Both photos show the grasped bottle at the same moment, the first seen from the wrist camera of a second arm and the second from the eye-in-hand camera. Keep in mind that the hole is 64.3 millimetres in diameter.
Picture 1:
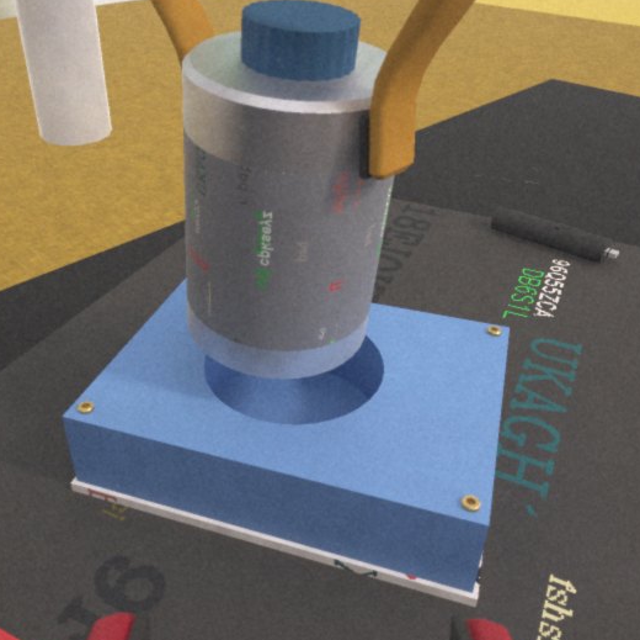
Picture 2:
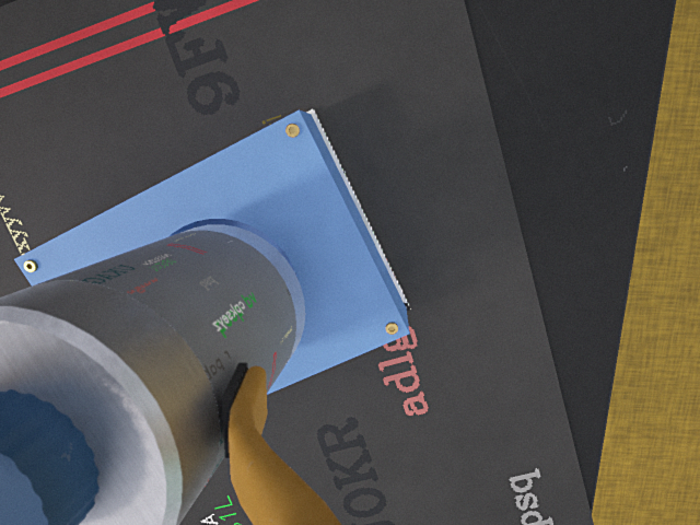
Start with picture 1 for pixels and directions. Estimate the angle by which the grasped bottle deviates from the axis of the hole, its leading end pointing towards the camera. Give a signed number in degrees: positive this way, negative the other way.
-4
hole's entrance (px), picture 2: (223, 295)
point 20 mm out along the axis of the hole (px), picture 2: (205, 313)
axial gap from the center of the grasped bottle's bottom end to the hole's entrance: 16 mm
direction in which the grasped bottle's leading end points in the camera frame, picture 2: [0.16, -0.23, 0.96]
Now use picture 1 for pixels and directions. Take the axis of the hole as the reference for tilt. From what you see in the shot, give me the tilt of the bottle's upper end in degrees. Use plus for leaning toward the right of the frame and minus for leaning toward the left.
4°
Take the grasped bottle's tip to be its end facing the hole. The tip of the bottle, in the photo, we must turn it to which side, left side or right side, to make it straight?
right
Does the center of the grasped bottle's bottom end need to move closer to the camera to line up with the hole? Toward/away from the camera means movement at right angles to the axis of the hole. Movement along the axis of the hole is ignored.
yes
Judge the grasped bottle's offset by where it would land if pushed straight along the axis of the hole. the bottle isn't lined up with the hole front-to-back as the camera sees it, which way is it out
back, away from the camera
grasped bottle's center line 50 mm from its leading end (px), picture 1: (287, 194)
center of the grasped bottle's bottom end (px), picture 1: (276, 321)
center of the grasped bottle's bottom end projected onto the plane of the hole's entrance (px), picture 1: (277, 356)
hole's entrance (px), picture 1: (293, 362)
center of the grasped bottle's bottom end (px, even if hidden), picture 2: (226, 304)
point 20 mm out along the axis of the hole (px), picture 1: (294, 316)
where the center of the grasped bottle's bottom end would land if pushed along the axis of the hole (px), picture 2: (239, 291)
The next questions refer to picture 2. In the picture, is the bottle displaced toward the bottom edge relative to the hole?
No
